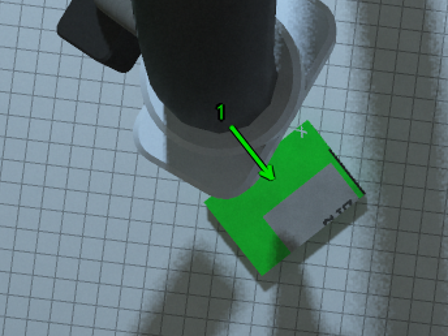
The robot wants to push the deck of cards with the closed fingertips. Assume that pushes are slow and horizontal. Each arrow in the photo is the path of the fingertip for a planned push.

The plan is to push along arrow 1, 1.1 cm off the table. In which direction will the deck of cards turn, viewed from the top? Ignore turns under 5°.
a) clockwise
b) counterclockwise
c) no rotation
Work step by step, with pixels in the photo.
The push goes from [231, 127] to [271, 177].
In the photo, it goes mostly down.
The center of mass is at [285, 197].
The push's line passes through the center of mass.
Pushing down, through the center of mass, slides it with almost no turn.
Answer: c
